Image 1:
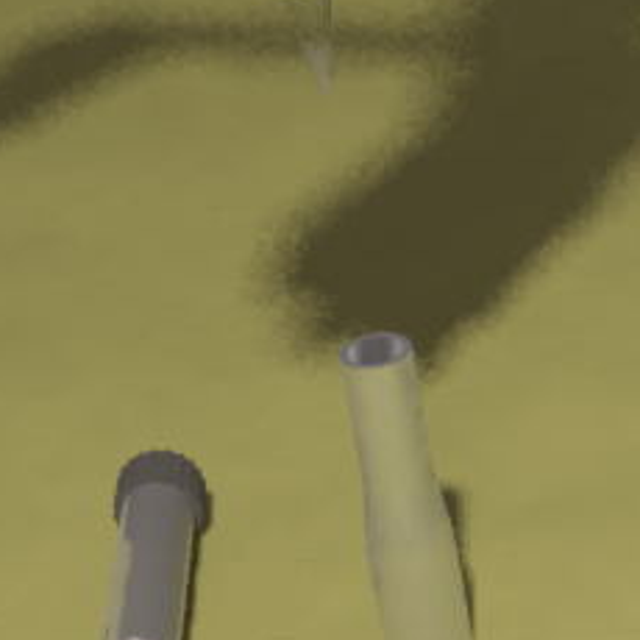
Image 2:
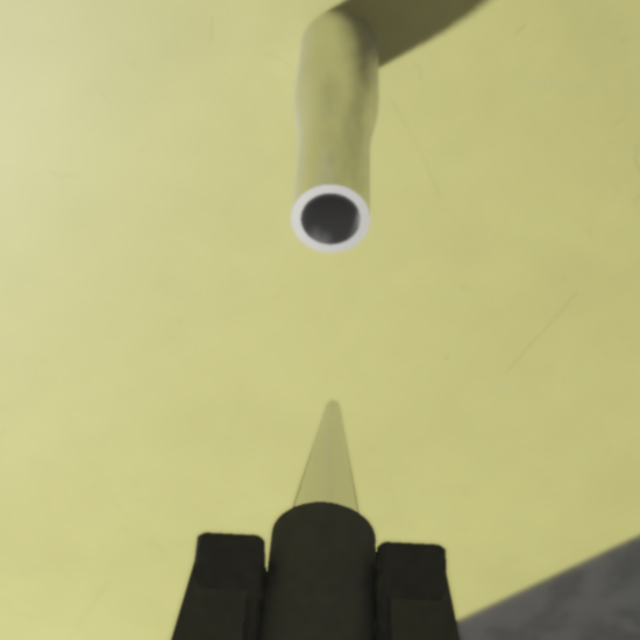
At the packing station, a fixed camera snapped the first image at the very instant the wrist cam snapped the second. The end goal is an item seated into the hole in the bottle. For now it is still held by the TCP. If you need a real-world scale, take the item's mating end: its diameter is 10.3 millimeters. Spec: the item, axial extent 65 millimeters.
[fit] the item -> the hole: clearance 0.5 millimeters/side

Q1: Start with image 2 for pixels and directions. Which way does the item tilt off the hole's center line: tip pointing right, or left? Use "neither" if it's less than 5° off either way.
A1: neither
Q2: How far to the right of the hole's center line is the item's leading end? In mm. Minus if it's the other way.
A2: +1.8
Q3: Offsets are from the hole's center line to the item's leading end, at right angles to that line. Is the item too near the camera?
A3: Yes
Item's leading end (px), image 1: [327, 95]
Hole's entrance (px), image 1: [375, 350]
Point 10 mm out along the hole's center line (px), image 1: [367, 306]
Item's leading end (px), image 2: [333, 404]
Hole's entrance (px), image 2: [330, 219]
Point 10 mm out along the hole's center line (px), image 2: [329, 248]
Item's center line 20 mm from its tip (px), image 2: [325, 505]
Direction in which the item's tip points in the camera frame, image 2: [0.09, -0.65, 0.76]
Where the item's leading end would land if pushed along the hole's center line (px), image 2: [340, 211]
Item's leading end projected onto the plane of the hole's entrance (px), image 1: [373, 345]
